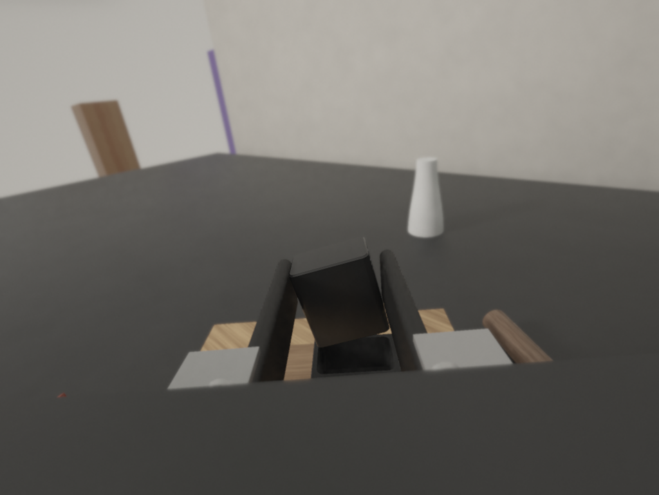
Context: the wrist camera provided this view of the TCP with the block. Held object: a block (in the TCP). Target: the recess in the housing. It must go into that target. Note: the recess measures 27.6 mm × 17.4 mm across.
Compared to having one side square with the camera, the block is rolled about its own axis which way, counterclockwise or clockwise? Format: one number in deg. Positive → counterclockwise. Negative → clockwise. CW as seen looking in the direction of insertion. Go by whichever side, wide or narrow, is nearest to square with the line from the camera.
-8.8

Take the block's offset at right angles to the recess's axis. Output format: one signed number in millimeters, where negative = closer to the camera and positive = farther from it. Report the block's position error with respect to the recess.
5

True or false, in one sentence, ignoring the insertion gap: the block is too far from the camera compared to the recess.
True, it is too far from the camera.

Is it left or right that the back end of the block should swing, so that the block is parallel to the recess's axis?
right
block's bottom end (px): (352, 326)
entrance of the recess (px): (354, 354)
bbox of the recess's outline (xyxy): [315, 336, 395, 374]
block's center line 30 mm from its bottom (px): (328, 256)
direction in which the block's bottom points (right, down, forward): [0.30, 0.87, 0.39]
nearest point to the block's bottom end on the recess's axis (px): (352, 335)
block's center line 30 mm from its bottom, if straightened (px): (345, 253)
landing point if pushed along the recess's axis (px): (354, 344)
